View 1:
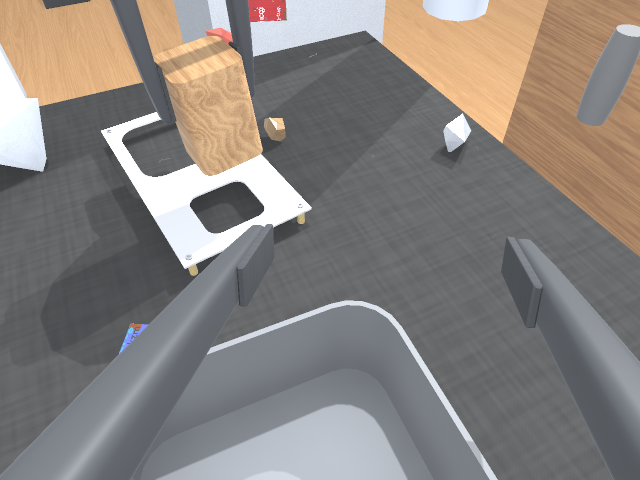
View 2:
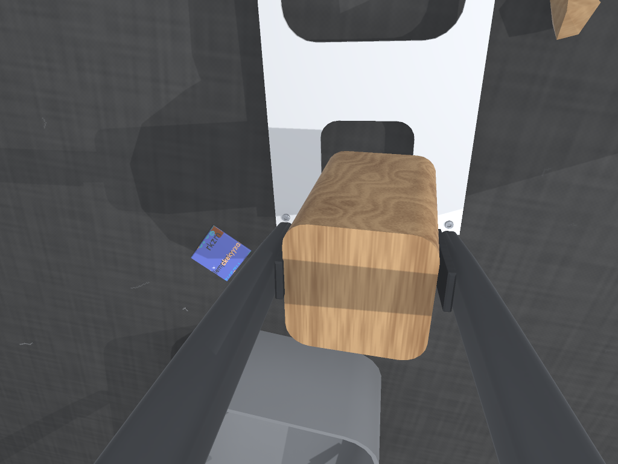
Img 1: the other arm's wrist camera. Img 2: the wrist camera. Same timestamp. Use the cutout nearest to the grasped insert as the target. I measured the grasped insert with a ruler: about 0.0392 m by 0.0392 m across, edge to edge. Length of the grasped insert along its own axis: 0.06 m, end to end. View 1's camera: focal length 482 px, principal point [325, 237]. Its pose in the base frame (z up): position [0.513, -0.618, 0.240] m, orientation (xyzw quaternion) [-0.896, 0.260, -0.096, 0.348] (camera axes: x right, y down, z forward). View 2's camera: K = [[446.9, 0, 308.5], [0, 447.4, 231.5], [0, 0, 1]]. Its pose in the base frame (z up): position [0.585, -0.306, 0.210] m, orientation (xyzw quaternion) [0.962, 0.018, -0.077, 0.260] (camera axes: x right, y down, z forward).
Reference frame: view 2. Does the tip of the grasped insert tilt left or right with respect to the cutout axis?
Right
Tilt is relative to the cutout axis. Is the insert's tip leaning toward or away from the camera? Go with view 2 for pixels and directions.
It's leaning away from the camera.
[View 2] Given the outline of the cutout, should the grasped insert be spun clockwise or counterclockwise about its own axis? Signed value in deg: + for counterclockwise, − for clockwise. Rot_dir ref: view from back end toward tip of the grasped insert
1
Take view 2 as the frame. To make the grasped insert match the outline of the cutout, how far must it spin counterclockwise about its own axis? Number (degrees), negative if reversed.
1
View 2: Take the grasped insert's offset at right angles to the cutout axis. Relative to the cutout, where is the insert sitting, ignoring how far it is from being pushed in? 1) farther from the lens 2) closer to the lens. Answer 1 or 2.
2
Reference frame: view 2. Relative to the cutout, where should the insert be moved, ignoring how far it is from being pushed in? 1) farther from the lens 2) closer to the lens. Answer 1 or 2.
1
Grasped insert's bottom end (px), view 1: [223, 149]
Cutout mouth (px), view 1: [226, 205]
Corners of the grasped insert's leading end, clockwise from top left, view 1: [182, 146], [238, 122], [266, 152], [207, 179]
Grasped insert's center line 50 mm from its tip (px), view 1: [201, 74]
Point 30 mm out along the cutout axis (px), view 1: [219, 170]
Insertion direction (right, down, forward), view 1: [0.01, 0.67, 0.74]
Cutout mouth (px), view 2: [365, 165]
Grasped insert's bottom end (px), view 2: [377, 203]
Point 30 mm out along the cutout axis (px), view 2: [362, 193]
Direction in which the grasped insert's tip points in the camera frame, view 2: [0.23, -0.46, 0.86]
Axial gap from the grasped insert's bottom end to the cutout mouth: 43 mm
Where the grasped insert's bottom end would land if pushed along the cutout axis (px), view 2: [380, 162]
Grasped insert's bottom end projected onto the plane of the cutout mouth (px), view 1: [234, 200]
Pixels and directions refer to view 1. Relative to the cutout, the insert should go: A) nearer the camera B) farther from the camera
A
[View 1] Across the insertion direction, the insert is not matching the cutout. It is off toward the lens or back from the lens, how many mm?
Back from the lens, 4 mm.
